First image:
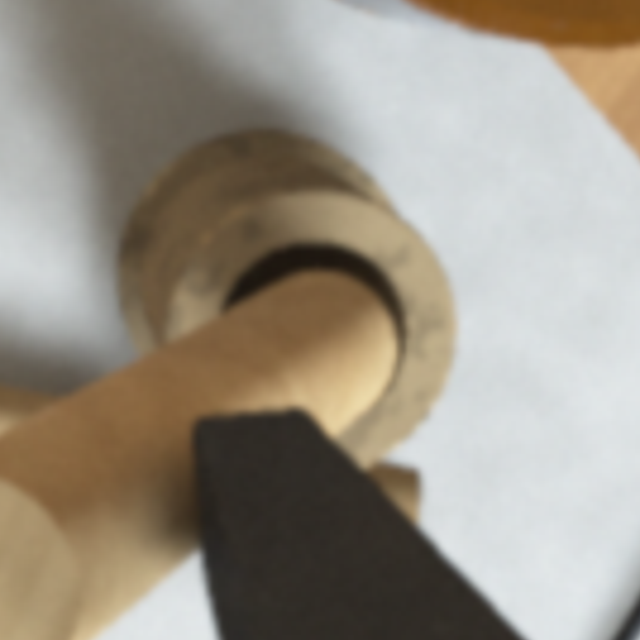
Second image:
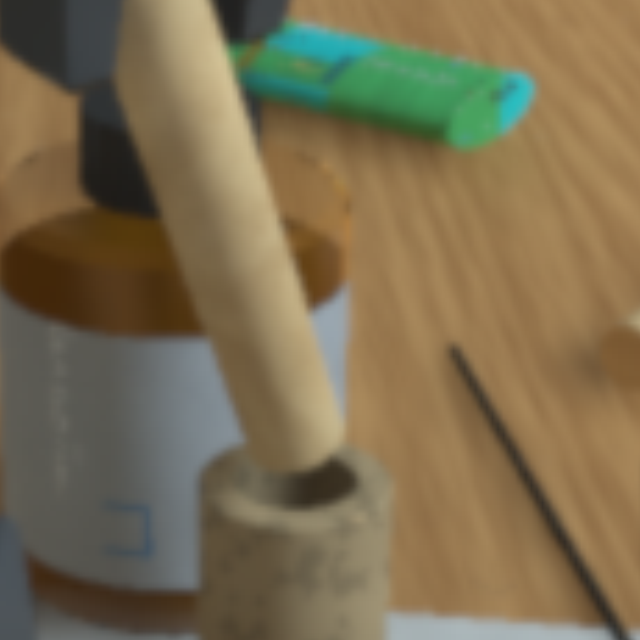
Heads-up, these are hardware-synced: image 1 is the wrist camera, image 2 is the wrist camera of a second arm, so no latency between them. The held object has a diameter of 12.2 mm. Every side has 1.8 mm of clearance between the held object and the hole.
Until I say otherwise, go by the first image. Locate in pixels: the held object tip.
[320, 346]
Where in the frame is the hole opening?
[312, 335]
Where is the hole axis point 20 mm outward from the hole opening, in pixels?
[347, 377]
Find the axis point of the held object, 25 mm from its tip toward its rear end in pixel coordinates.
[240, 401]
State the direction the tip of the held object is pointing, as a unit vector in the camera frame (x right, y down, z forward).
[0.33, -0.21, 0.92]
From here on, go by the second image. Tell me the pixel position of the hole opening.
[295, 479]
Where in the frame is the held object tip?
[296, 438]
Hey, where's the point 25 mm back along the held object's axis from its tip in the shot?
[241, 278]
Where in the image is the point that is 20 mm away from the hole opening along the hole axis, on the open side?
[298, 330]
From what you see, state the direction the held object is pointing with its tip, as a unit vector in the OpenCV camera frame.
[0.24, 0.70, 0.67]
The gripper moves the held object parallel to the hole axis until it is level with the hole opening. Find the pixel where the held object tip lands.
[295, 479]
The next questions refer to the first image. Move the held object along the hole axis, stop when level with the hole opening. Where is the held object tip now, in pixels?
[311, 335]
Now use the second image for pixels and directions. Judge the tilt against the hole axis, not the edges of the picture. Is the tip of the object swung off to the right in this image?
Yes.
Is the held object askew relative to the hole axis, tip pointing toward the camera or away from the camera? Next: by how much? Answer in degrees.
14.0 deg away
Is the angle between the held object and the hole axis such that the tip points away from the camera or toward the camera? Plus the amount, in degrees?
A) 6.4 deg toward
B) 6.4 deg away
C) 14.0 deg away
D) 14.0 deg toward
C
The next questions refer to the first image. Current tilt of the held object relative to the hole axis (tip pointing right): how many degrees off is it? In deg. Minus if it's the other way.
20.7
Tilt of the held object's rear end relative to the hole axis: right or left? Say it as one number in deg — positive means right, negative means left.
-20.7
